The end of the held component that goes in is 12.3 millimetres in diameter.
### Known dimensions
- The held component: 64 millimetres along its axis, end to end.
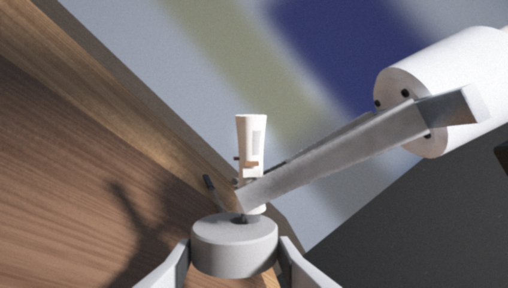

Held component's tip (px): [250, 219]
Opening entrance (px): [241, 220]
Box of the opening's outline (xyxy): [230, 216, 253, 224]
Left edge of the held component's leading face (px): [241, 219]
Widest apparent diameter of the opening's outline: 23 px
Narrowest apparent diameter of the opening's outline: 8 px
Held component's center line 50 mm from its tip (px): [250, 138]
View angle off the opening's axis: 71°
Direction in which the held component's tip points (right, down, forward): [0.00, 0.99, 0.15]

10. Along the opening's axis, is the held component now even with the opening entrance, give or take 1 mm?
Yes
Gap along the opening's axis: 0.7 mm
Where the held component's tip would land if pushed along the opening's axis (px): [250, 220]

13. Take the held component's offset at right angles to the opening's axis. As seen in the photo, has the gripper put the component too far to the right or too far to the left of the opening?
It has put it too far to the right.

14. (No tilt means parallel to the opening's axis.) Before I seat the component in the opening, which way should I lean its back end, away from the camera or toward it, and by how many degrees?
Away from the camera, by 5 degrees.

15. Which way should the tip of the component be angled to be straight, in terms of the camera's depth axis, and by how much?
Toward the camera, 5°

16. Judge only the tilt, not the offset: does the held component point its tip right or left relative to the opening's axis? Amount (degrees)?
0°
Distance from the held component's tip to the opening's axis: 5.7 mm
